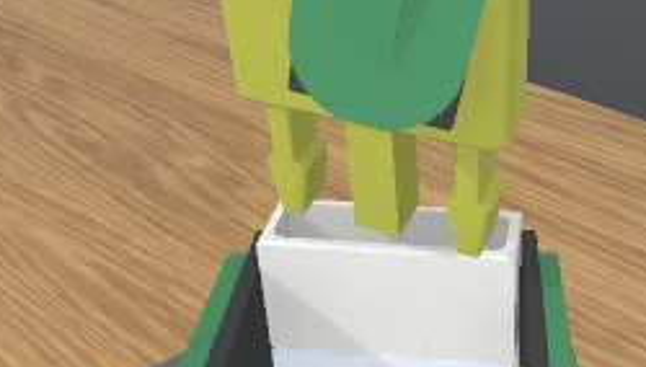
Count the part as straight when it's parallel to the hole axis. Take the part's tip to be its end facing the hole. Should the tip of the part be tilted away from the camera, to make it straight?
No
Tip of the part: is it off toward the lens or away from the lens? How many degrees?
Away from the lens, 7°
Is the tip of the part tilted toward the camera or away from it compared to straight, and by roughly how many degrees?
Away from the camera, 7°
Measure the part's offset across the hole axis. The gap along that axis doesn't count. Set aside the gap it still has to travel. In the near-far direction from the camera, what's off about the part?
It's too near the camera.
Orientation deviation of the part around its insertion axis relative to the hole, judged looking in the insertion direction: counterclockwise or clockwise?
clockwise
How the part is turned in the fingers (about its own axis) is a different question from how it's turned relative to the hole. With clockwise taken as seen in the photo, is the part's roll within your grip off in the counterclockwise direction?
No
